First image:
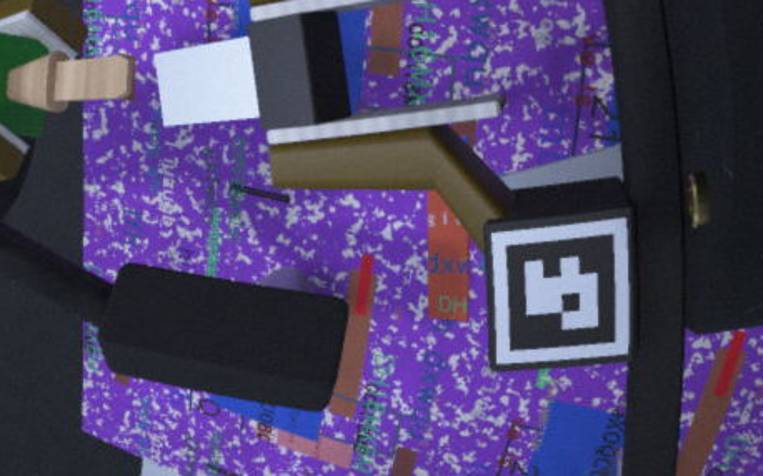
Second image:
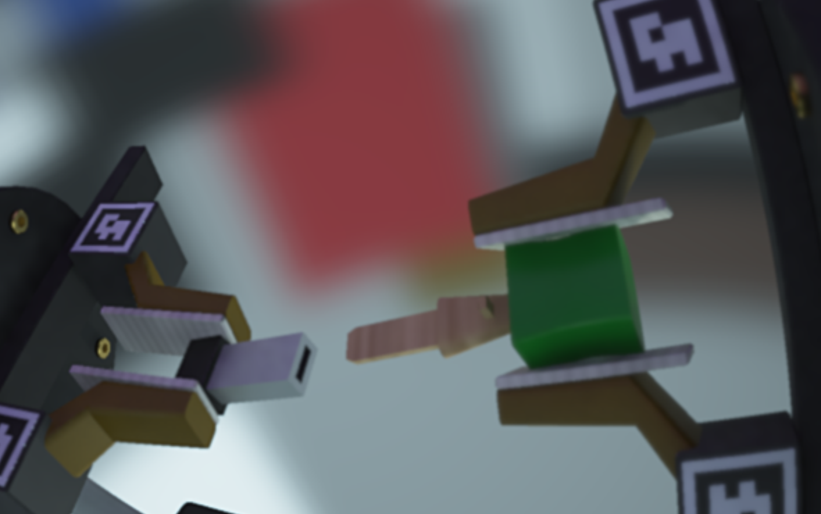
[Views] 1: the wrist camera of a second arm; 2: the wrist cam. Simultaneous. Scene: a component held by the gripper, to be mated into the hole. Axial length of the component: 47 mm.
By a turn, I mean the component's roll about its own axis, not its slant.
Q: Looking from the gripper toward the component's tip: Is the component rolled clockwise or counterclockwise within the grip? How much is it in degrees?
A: Clockwise, 29°

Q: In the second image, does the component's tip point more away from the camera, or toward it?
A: Away

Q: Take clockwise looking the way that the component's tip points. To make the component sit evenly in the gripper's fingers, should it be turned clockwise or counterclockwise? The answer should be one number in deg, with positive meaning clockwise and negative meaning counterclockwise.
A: -29

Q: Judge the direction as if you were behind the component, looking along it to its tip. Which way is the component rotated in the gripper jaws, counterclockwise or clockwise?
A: Clockwise
